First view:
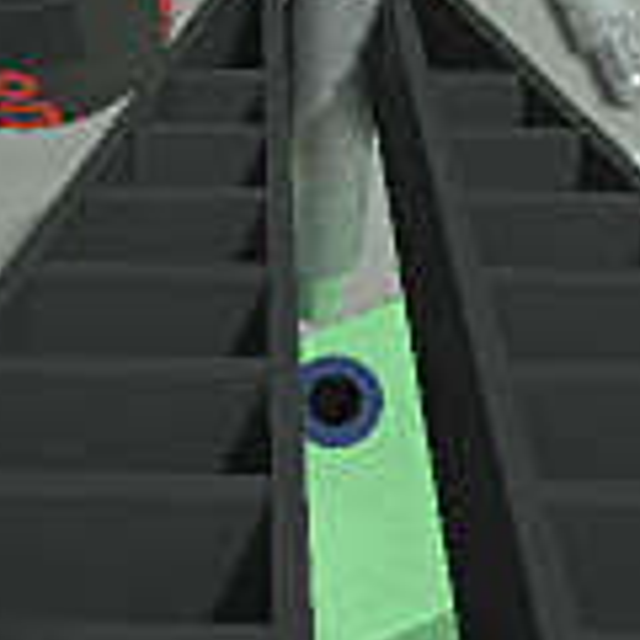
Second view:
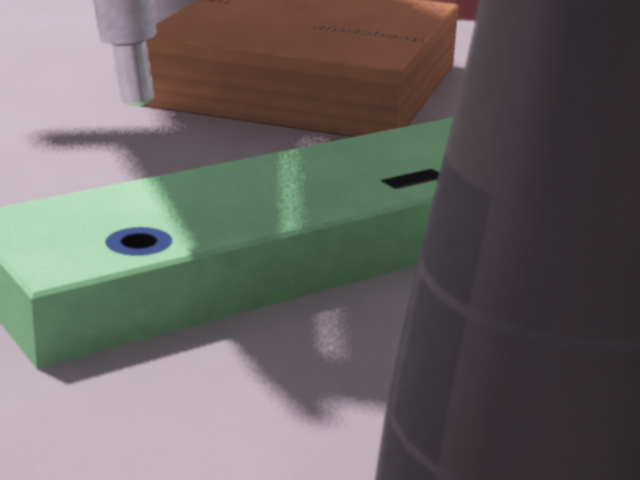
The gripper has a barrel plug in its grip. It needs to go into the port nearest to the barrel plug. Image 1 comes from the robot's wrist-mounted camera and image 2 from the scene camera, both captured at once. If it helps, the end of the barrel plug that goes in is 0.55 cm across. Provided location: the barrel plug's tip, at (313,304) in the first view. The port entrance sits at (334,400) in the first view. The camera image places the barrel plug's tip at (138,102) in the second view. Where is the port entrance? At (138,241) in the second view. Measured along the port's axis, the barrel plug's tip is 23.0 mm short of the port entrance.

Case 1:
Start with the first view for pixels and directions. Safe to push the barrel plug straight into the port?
No. Swing the barrel plug's upper end 6° left and 2° away from the camera, pivoting on its lower end. Move the barrel plug 1 mm right and 4 mm away from the camera. Then slide it straight in.
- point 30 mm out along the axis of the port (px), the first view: (314,228)
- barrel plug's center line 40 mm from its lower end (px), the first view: (332,36)
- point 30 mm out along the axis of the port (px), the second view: (133,67)
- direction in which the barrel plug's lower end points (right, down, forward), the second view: [0.08, 0.90, 0.42]
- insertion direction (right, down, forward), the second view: [-0.04, 0.90, 0.43]
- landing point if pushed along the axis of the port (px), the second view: (141,231)
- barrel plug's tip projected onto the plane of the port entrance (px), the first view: (328,432)
